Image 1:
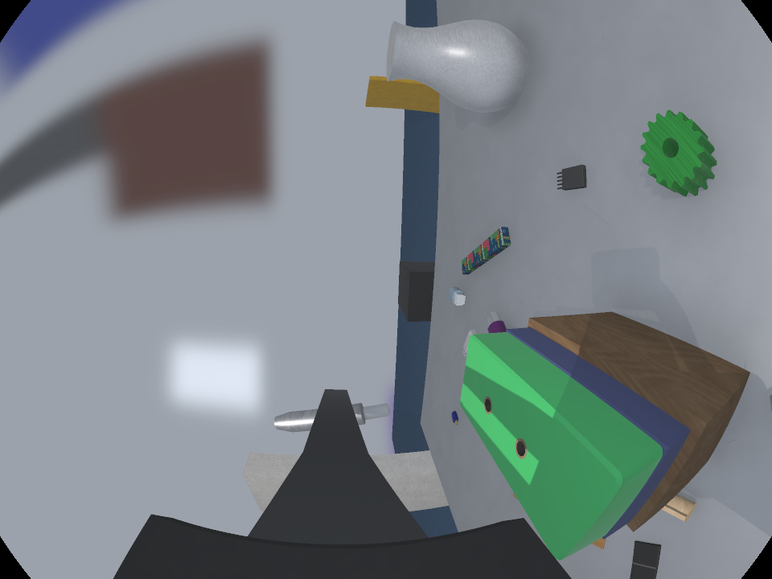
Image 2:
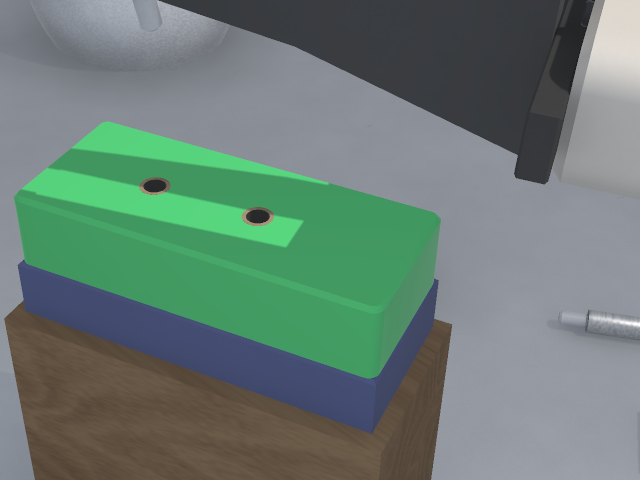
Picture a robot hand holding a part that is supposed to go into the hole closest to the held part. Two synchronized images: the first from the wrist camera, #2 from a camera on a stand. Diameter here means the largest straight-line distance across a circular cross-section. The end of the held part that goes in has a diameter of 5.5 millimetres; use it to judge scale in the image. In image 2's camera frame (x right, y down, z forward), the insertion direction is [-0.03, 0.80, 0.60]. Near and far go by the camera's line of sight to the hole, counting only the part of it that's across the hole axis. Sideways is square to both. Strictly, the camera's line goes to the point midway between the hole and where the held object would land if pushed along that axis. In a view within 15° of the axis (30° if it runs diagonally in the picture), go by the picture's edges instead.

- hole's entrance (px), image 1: [488, 405]

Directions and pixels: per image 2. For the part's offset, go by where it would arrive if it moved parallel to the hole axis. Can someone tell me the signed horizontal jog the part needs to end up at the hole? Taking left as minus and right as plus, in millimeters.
-2.2 mm

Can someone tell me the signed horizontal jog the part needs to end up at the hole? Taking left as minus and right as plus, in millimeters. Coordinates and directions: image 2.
-2.2 mm
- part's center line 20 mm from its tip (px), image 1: [341, 416]
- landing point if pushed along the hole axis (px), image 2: [162, 179]
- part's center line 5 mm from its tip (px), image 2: [147, 9]
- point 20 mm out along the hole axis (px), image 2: [150, 121]
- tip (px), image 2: [152, 26]
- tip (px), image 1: [389, 409]

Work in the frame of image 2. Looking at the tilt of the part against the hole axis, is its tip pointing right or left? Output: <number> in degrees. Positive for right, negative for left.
10.8

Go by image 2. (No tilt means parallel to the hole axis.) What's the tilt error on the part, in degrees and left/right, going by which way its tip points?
10.8° right

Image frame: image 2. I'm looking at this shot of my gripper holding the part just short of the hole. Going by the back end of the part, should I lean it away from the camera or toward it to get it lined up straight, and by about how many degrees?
Away from the camera, 7.7°
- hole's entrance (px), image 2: [154, 186]
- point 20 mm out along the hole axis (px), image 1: [446, 411]

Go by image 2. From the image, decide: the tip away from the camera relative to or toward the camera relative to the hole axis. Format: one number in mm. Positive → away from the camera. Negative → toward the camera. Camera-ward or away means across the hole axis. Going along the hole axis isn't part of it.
3.0

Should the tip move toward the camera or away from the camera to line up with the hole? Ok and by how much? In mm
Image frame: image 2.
toward, 3.0 mm
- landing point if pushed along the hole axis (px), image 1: [489, 398]
